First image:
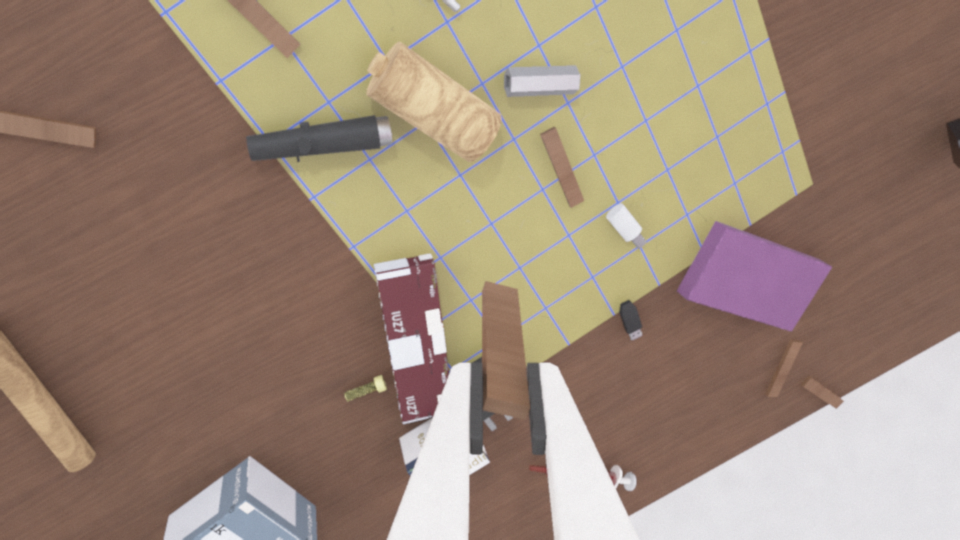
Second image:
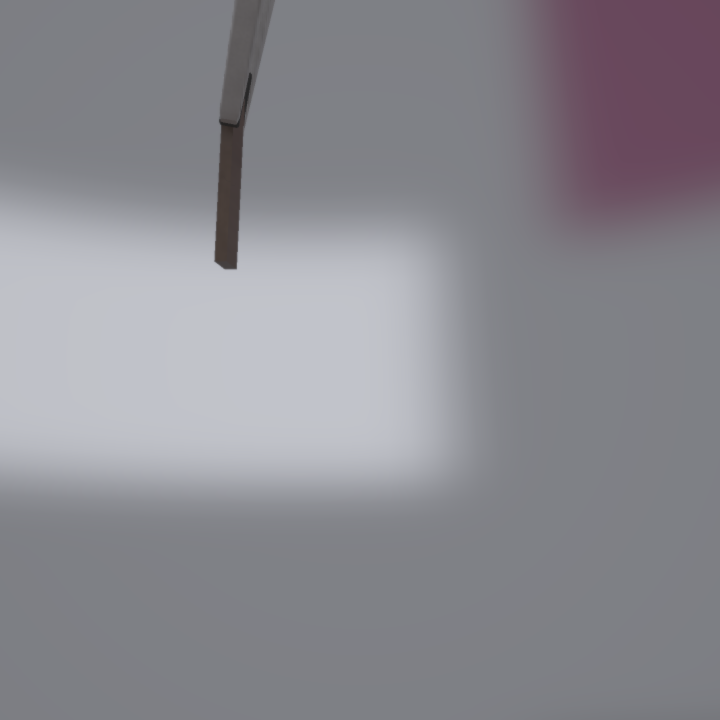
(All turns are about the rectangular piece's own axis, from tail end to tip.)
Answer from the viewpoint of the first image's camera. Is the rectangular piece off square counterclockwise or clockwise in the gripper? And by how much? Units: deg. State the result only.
clockwise, 16.1°
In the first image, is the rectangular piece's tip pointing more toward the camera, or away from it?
away
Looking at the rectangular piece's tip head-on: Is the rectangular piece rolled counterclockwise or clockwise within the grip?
counterclockwise
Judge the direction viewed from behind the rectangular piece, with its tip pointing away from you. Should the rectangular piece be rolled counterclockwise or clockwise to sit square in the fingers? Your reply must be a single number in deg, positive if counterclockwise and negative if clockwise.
+16.1
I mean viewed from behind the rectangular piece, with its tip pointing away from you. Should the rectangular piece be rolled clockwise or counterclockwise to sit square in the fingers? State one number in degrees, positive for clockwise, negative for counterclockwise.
-16.1
